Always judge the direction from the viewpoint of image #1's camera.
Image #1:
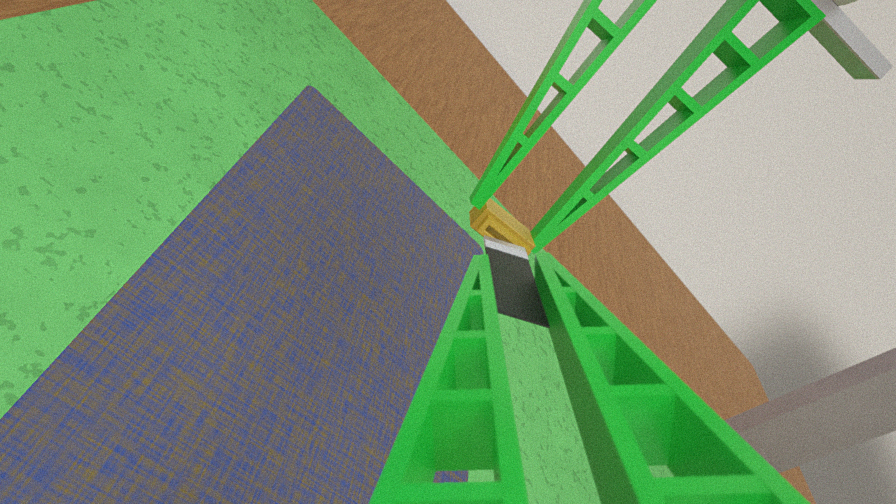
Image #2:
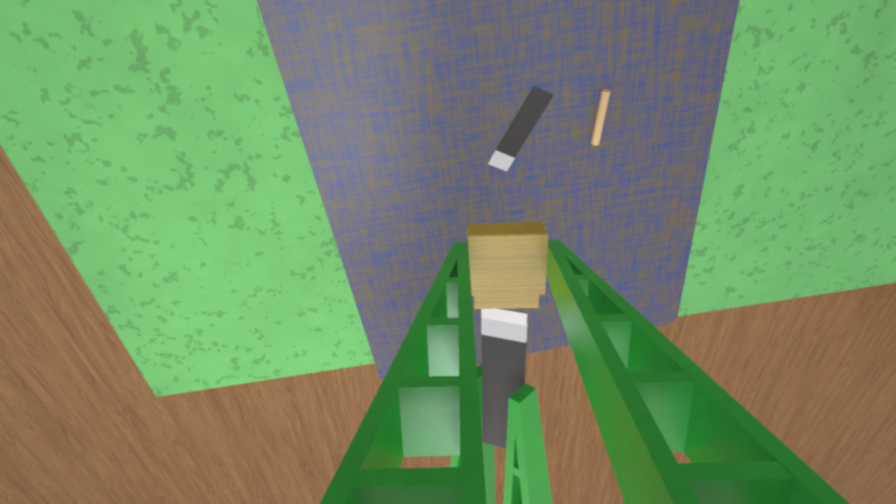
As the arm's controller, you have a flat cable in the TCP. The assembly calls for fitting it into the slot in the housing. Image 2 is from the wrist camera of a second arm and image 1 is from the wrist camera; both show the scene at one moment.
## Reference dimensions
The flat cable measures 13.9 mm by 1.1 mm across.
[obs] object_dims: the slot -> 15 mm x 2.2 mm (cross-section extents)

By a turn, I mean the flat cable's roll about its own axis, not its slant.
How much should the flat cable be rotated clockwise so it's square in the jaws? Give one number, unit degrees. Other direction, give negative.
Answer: -20

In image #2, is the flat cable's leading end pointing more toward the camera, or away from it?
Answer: toward

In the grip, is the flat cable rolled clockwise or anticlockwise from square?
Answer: clockwise
